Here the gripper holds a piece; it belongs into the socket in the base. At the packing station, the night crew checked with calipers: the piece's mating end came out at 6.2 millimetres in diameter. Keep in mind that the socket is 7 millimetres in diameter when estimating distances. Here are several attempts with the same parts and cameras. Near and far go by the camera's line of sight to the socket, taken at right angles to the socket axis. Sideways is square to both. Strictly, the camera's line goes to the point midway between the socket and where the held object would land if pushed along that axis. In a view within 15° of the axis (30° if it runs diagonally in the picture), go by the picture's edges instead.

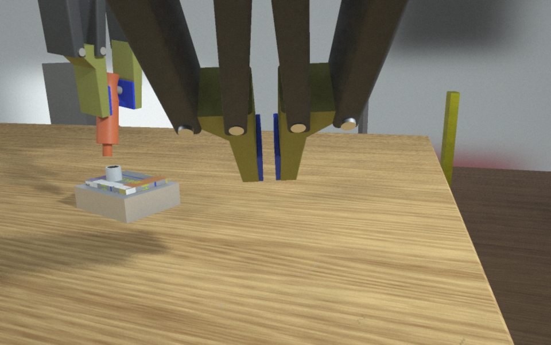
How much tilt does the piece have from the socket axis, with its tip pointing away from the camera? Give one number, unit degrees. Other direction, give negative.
-9.9
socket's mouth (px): [113, 166]
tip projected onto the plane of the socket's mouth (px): [108, 170]
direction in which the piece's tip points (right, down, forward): [-0.03, 1.00, 0.03]

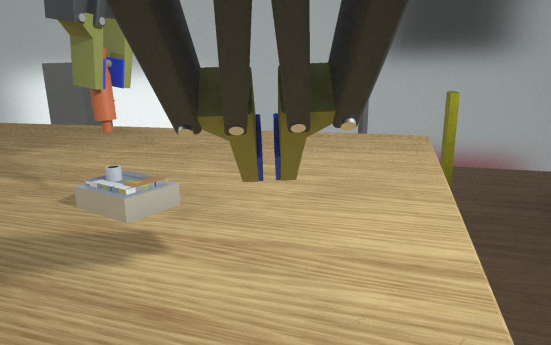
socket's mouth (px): [113, 166]
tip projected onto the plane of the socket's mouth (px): [111, 167]
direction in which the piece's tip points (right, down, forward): [0.05, 0.97, 0.22]

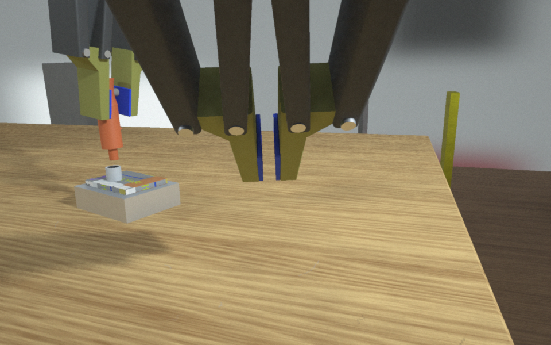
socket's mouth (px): [113, 166]
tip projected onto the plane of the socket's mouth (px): [115, 167]
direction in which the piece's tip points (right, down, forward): [0.04, 0.97, 0.22]

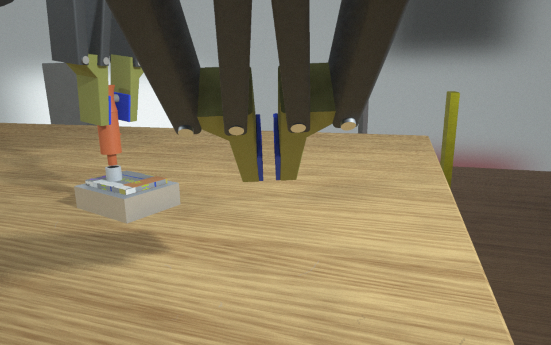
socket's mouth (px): [113, 166]
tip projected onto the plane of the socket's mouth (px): [113, 166]
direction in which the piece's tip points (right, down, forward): [0.01, 0.97, 0.24]

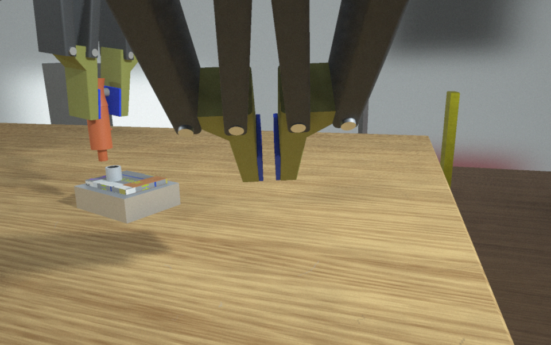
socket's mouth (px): [113, 166]
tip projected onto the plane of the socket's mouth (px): [104, 169]
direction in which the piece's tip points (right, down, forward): [0.01, 0.97, 0.24]

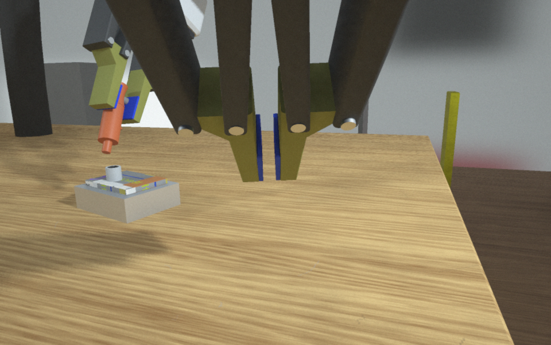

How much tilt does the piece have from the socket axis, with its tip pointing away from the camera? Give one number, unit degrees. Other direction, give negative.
-31.0
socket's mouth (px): [113, 166]
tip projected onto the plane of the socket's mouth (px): [107, 166]
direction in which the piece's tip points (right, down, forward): [-0.01, 0.94, -0.34]

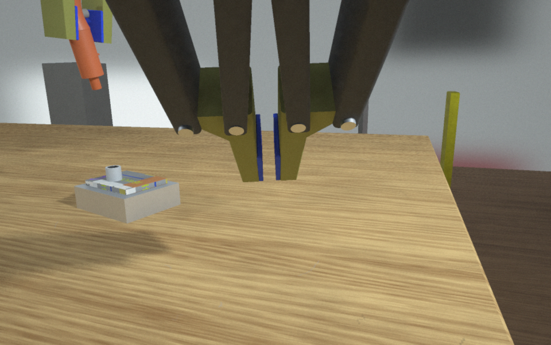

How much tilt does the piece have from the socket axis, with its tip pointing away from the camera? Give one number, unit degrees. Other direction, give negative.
9.1
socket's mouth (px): [113, 166]
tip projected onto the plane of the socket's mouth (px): [106, 168]
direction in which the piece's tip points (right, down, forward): [0.11, 0.89, 0.44]

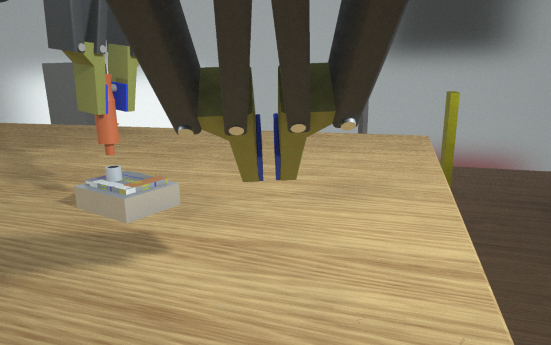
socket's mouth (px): [113, 166]
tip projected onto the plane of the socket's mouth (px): [111, 166]
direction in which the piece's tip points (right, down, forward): [0.01, 0.97, 0.24]
